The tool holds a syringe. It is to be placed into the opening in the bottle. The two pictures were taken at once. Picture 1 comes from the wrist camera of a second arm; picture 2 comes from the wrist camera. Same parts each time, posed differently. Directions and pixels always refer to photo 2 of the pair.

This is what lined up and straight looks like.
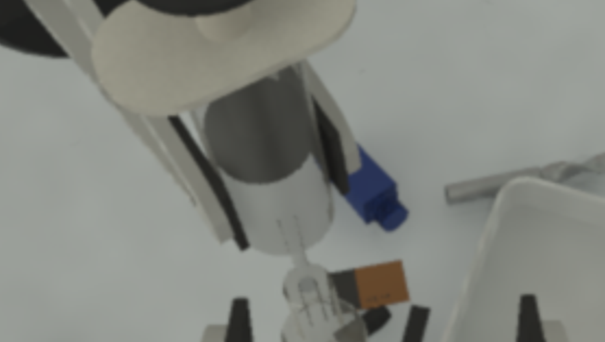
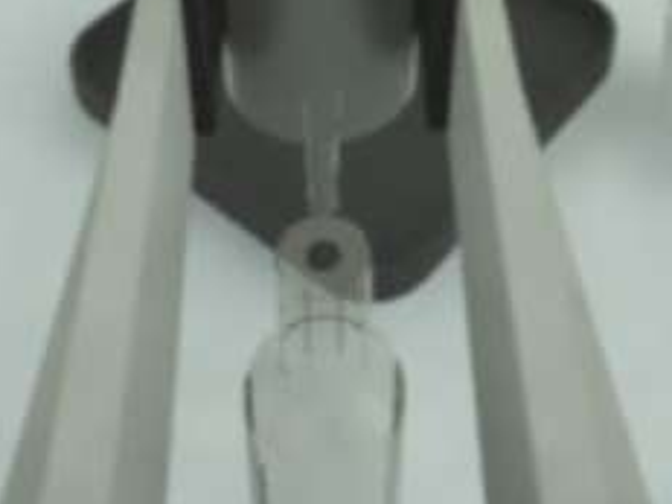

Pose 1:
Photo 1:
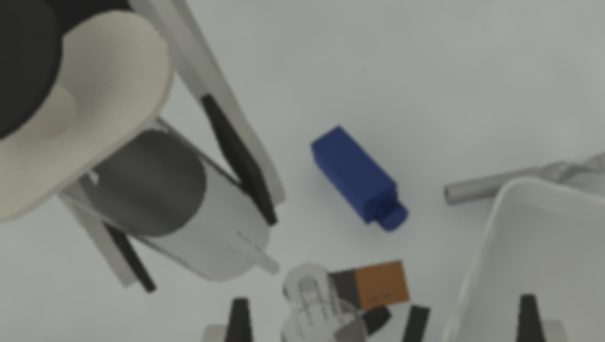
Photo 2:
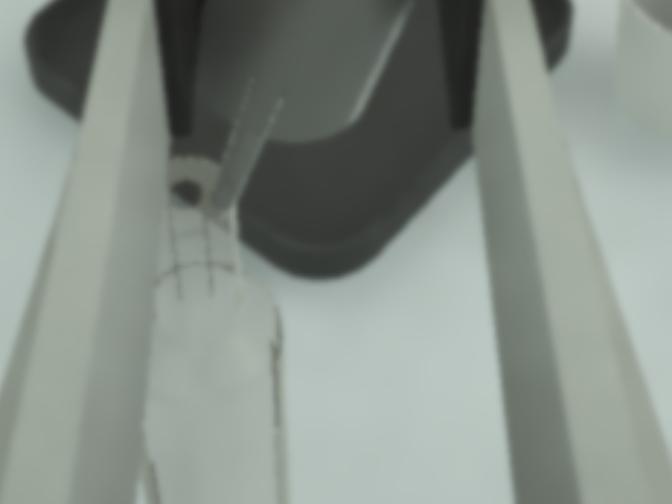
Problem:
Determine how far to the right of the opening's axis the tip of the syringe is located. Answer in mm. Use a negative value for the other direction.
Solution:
4.0
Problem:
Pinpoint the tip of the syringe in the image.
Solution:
(222, 199)
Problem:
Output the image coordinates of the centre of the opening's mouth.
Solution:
(184, 194)

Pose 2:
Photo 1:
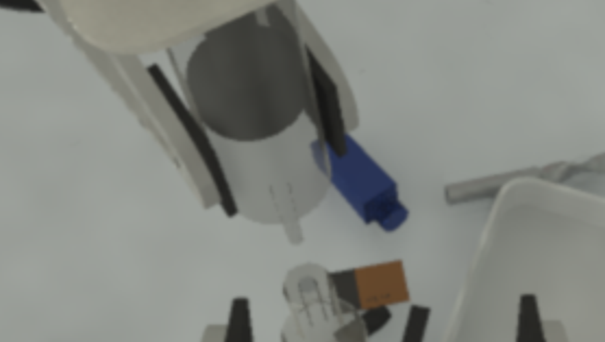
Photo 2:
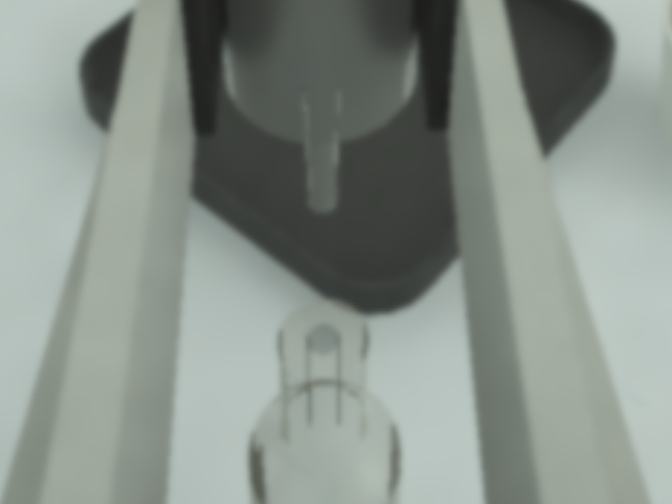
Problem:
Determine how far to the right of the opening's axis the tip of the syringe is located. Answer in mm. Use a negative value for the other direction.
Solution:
0.1
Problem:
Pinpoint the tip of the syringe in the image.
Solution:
(322, 202)
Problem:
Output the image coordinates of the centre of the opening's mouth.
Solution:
(323, 339)

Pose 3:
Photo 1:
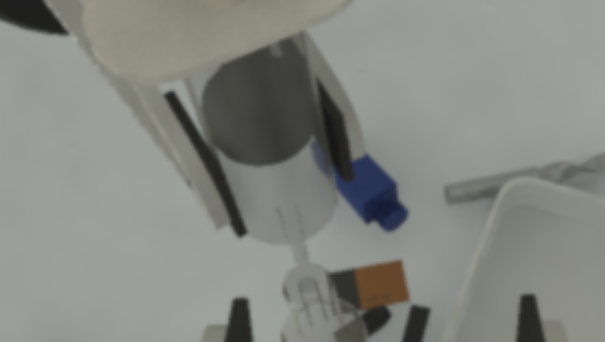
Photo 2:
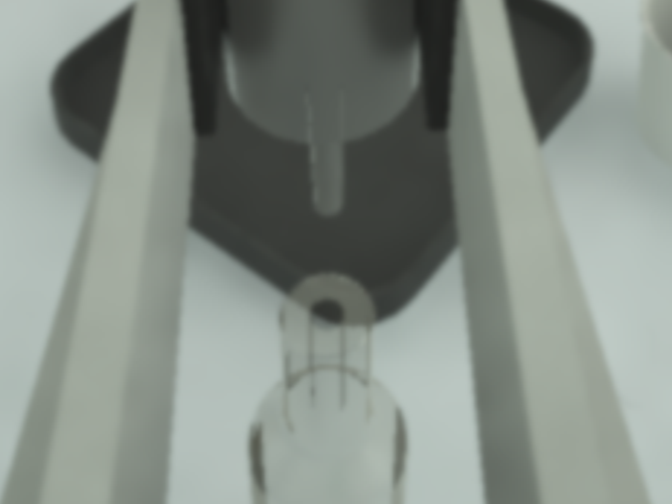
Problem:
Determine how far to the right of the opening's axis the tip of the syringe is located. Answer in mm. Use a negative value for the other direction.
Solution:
0.2
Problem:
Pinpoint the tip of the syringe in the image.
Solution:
(328, 204)
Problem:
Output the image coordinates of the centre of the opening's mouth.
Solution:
(327, 314)
